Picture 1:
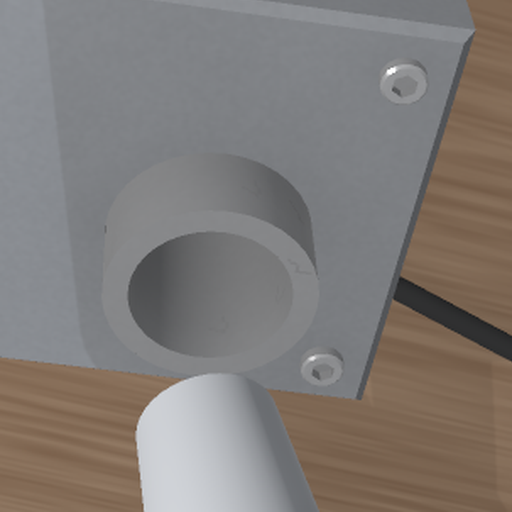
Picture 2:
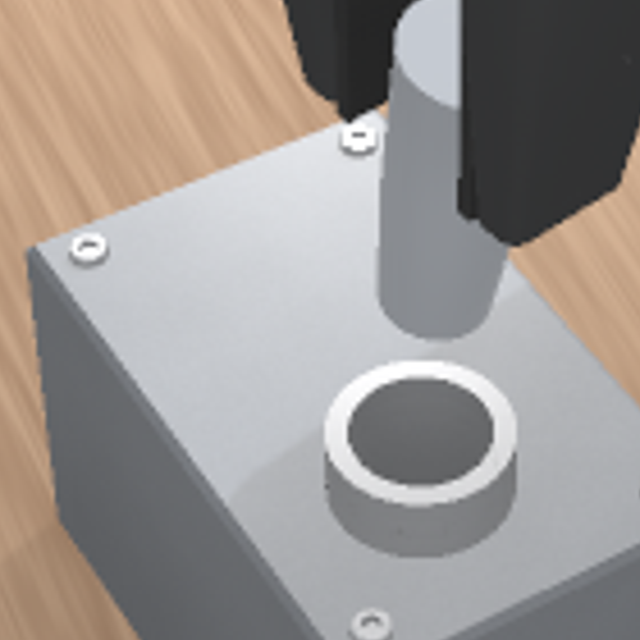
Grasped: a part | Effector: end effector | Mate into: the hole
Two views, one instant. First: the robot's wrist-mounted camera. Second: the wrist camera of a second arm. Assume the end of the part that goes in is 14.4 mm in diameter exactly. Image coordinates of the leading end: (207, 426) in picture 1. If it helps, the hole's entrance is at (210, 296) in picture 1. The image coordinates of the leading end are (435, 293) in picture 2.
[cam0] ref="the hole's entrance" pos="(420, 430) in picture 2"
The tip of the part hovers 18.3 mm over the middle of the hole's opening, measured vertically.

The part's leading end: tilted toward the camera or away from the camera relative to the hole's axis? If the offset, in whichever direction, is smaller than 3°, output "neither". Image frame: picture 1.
neither

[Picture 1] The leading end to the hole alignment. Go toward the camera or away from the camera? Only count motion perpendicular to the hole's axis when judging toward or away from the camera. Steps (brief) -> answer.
Picture 1: leading end at (207, 426), hole at (210, 296)
Picture 2: leading end at (435, 293), hole at (420, 430)
Let g be the gap along the axis, d the offset away from picture 1's camera, and s the offset to the right in picture 1
s ≈ -0.6 mm
In picture 1 it looks 10.4 mm out along the axis: 0.67 g + 0.74 d = 10.4
In picture 2 it looks 13.8 mm out along the axis: 0.67 g - 0.5 d - 0.55 s = 13.8
Solving: g = 18.3 mm, d = -2.5 mm
Answer: Away

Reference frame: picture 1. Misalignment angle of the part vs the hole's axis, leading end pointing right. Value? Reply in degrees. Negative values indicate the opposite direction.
-10

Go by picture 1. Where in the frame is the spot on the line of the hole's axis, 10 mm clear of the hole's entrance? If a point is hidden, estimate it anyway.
(212, 374)

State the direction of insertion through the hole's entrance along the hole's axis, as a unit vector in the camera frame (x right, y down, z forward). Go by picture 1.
[0.00, -0.52, 0.86]

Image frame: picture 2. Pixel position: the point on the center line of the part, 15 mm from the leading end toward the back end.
(451, 201)

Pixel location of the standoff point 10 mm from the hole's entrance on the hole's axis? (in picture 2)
(420, 365)

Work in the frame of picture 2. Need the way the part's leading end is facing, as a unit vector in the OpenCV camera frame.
[-0.13, 0.64, 0.76]

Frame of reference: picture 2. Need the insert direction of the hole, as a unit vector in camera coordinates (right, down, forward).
[-0.03, 0.74, 0.67]

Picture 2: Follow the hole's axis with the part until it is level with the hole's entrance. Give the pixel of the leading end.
(434, 415)

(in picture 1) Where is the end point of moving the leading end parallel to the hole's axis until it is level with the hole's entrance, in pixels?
(203, 275)

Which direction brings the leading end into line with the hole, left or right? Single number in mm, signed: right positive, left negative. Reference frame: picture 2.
-1.4

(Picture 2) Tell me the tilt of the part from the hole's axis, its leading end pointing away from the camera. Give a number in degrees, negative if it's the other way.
+8

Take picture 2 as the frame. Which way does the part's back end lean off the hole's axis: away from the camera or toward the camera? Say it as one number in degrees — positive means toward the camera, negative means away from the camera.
+8
